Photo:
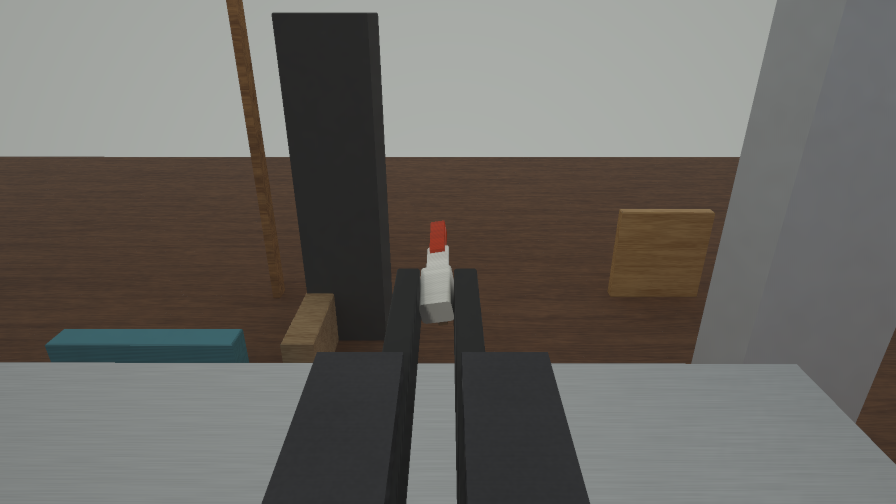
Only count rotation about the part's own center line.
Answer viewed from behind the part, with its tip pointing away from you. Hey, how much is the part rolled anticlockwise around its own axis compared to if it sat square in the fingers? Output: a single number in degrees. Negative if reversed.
10

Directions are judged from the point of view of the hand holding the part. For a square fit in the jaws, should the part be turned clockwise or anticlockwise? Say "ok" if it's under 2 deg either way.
Clockwise

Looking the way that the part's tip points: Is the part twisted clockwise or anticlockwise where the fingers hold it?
Anticlockwise

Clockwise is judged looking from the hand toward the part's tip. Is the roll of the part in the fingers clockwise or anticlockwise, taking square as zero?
Anticlockwise
